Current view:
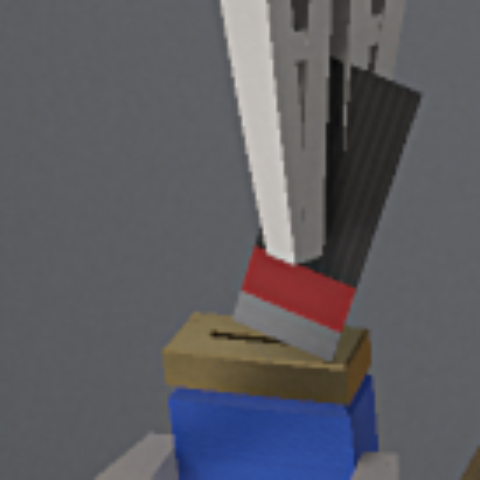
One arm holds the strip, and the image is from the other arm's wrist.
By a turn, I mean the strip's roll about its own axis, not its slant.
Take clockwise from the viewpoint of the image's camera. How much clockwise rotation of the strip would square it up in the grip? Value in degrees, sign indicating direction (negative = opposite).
28
